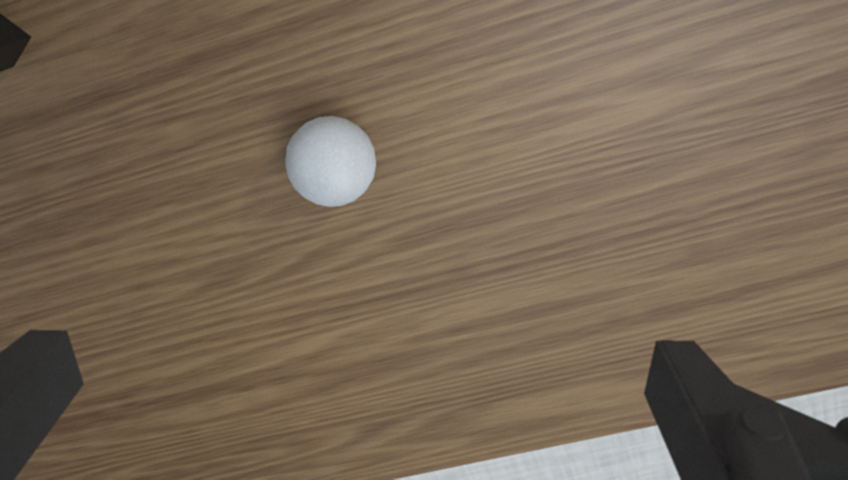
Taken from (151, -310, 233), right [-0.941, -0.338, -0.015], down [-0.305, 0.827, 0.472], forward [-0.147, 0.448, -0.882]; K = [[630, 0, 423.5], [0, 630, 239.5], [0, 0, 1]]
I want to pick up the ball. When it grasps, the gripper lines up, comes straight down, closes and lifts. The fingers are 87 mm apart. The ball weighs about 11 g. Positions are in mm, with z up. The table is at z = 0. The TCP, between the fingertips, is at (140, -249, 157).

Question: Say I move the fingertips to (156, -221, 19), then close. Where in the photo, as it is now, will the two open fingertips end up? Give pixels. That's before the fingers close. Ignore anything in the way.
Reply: (214, 158) and (454, 162)

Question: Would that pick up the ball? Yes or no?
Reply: Yes
